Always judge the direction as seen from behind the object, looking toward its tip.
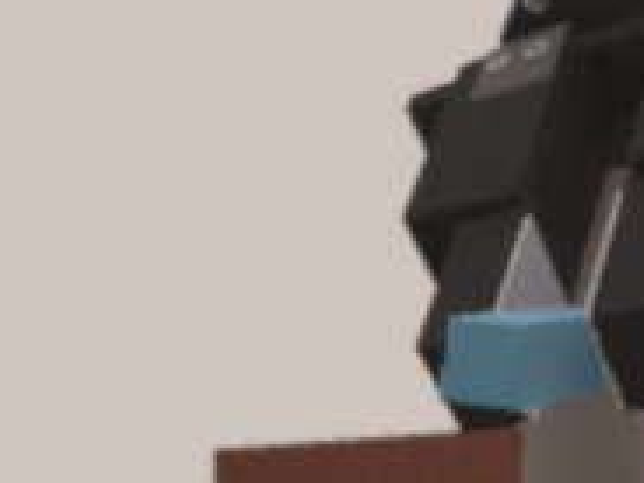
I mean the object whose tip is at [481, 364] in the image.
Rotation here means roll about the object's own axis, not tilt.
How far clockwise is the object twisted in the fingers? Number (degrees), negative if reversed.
-15
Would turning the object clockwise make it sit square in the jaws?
yes
